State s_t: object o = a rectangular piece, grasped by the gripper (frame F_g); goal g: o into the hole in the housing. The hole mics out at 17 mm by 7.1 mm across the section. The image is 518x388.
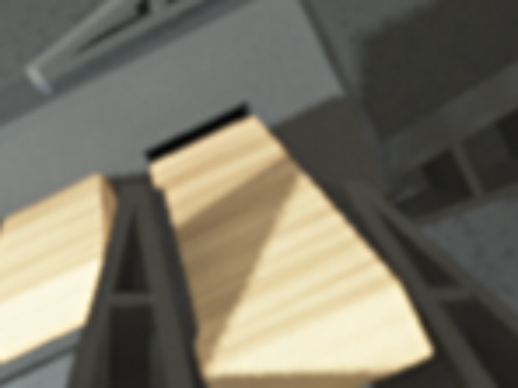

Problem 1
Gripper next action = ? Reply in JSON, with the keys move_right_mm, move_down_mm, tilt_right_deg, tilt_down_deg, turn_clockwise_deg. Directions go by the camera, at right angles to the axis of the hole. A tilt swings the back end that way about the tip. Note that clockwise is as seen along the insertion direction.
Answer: {"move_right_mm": -0.1, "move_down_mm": -0.2, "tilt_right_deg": 0, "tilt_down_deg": 0, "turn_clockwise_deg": 0}
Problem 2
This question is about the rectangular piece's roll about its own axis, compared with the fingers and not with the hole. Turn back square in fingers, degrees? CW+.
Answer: +26°
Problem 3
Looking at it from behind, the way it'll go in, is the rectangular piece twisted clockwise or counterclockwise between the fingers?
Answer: counterclockwise
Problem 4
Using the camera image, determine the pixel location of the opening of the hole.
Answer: (205, 147)
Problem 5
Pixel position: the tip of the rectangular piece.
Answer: (211, 160)
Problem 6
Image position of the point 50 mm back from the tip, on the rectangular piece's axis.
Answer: (272, 278)
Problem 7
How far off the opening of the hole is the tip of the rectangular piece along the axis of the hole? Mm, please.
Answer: Can't tell exactly from nearly end-on: roughly 0 to 17 mm. A look from the side would settle it.
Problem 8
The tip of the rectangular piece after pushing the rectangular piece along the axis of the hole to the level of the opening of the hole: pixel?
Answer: (205, 149)
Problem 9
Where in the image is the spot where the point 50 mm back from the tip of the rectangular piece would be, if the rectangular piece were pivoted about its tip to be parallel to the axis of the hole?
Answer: (272, 278)
